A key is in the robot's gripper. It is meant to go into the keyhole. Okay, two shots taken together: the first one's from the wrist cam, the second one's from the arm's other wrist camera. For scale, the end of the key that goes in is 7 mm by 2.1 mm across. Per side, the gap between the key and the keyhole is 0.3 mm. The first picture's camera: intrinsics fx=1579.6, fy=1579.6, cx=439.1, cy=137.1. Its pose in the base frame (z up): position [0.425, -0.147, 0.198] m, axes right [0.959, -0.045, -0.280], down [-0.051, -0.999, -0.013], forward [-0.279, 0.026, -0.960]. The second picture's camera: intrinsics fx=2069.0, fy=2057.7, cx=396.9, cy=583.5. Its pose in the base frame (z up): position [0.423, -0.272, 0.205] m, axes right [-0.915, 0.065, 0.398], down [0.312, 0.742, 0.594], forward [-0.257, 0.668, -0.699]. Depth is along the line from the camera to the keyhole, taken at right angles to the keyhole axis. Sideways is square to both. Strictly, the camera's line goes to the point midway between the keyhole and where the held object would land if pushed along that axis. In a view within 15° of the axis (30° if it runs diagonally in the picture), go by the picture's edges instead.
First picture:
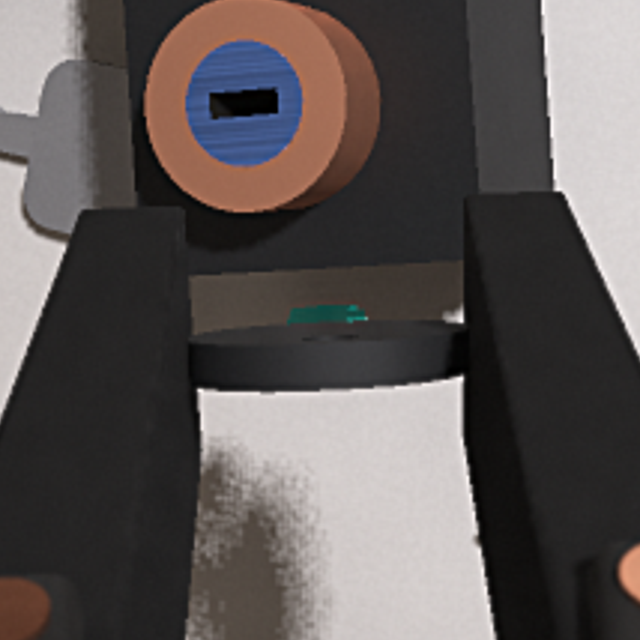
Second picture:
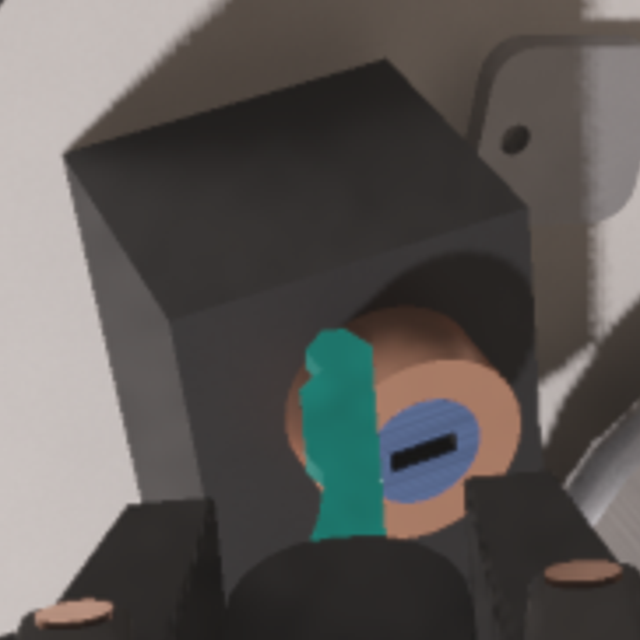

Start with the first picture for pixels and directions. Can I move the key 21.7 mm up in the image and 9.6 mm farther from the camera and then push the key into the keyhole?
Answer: No. Swing the key's back end 21° farther from the camera, pivoting on its leading end. Then make that move, and guide it straight in.
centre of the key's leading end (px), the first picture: (328, 316)
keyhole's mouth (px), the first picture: (243, 103)
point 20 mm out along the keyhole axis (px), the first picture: (155, 96)
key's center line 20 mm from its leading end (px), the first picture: (329, 331)
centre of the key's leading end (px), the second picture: (334, 339)
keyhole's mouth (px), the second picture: (423, 451)
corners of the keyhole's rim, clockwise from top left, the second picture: (389, 453), (455, 430), (457, 450), (391, 473)
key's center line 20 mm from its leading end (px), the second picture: (341, 474)
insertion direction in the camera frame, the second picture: [-0.40, -0.59, 0.70]
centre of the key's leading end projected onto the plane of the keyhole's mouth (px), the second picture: (312, 309)
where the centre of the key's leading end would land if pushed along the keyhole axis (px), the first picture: (348, 310)
